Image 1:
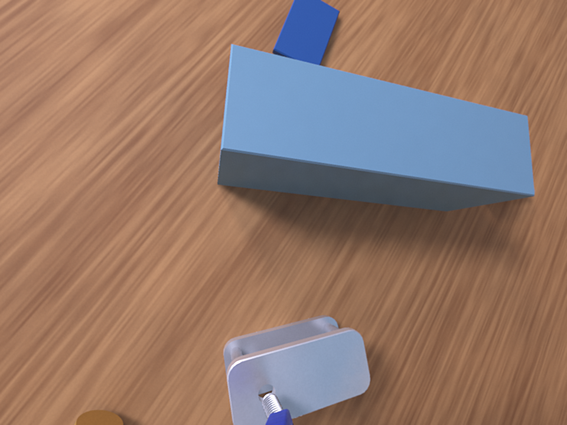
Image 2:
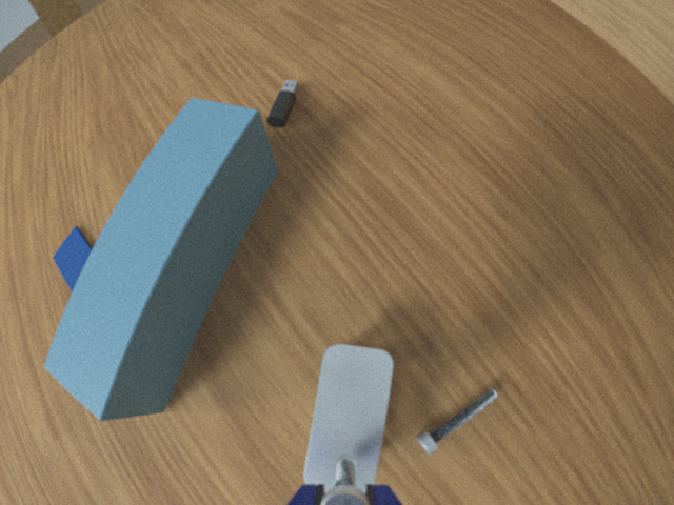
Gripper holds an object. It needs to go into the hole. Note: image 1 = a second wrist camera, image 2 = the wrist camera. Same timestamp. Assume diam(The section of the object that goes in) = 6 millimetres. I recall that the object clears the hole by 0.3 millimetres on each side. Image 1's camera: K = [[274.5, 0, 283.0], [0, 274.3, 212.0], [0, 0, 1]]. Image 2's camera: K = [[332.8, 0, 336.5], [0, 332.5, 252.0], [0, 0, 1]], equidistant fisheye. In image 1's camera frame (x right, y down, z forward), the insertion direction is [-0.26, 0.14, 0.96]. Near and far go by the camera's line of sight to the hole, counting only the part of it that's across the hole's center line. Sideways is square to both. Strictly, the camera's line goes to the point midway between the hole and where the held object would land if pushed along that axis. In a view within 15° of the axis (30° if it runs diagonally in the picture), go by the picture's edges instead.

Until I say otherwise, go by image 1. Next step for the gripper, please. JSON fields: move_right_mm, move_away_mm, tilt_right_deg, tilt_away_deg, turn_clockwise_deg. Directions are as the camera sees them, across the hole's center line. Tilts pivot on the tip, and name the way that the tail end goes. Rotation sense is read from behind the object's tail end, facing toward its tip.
{"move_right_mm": 0.0, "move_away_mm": 0.1, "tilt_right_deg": 0, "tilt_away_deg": 0, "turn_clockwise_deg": 0}
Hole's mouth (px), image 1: [266, 393]
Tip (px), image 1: [270, 401]
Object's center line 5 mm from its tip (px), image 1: [273, 409]
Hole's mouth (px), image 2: [345, 462]
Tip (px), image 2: [345, 466]
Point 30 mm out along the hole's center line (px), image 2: [345, 489]
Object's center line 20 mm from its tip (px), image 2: [345, 485]
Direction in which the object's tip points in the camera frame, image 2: [0.03, 0.34, 0.94]
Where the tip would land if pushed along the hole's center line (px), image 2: [345, 462]
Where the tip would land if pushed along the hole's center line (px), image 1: [266, 393]
